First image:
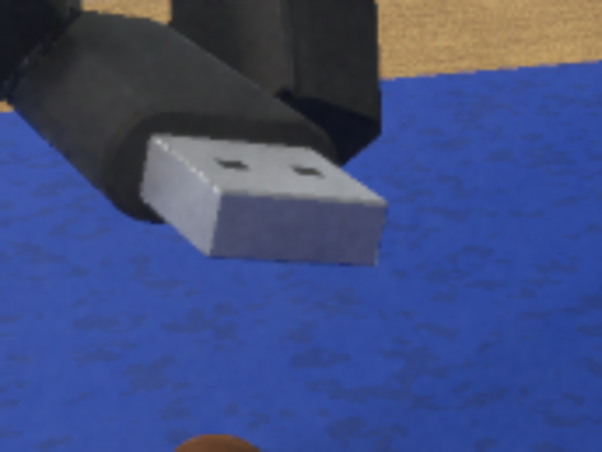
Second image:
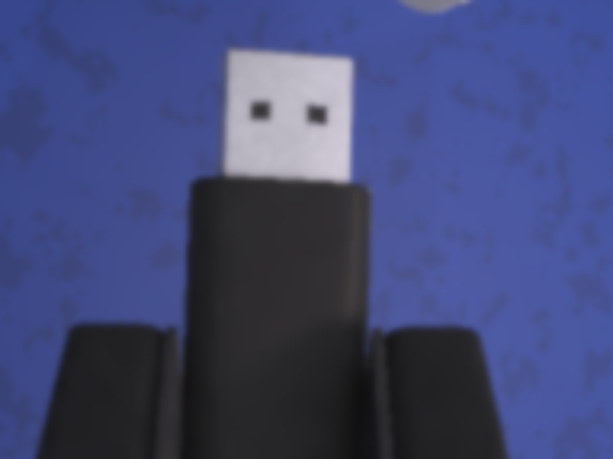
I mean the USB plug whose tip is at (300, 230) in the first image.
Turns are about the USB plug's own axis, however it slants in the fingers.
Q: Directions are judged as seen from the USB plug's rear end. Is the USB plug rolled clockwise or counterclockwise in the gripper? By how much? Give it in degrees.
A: 12° clockwise
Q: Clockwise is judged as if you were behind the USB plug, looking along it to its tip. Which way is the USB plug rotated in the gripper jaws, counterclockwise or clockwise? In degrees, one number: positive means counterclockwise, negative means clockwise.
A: -12
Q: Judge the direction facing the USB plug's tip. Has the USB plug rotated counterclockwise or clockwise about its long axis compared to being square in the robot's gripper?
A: Counterclockwise
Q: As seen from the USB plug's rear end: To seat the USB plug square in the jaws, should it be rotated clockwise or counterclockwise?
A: Counterclockwise
